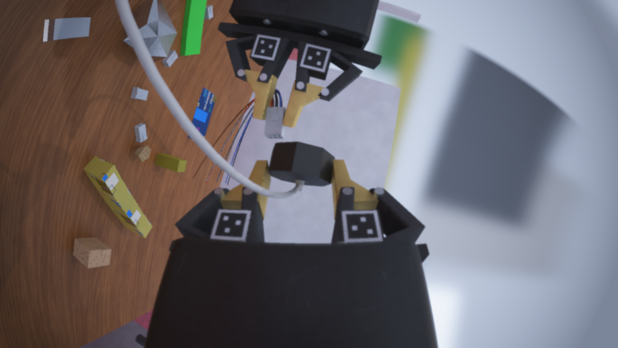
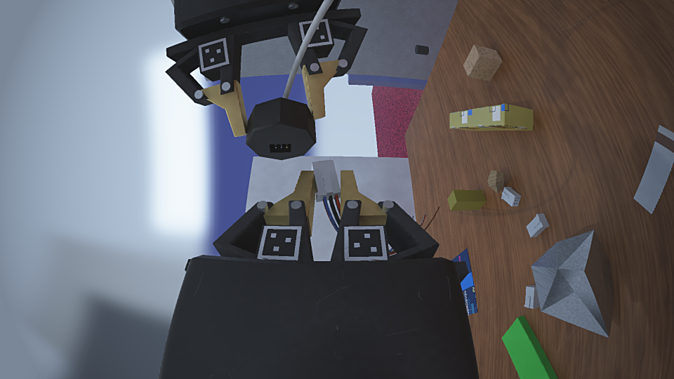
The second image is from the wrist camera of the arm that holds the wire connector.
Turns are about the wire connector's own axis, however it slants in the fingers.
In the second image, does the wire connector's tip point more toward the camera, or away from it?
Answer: Away
